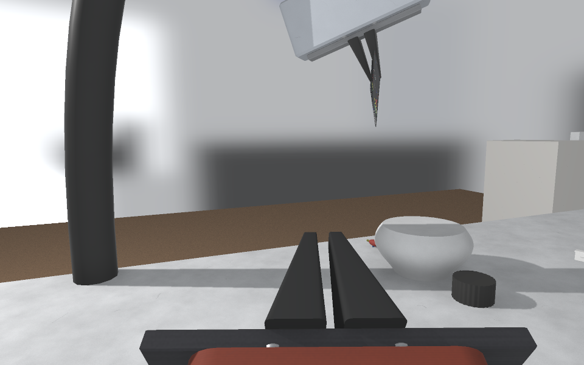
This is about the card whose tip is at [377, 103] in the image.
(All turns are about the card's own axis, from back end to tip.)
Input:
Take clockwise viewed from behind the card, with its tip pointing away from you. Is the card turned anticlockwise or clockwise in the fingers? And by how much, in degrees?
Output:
Anticlockwise, 22°
